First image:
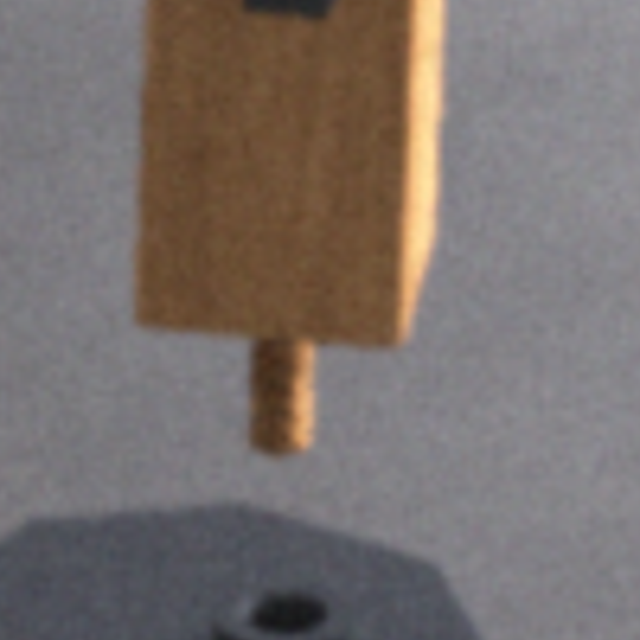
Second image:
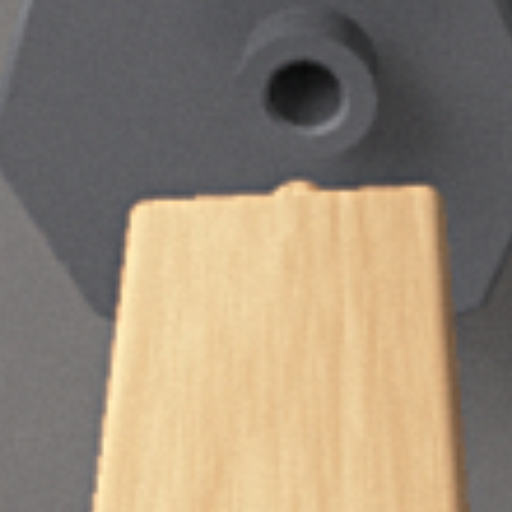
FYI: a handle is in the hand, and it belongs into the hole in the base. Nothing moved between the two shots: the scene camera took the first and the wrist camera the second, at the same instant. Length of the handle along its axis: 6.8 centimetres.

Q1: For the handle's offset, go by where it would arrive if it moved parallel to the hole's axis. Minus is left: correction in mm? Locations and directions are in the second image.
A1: -1 mm
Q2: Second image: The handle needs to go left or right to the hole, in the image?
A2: Left
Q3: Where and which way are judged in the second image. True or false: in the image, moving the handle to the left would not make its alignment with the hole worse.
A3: True
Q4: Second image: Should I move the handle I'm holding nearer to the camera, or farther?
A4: I should move it nearer.
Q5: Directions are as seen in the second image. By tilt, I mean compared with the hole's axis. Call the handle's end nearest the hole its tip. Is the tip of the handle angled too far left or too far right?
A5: Too far left
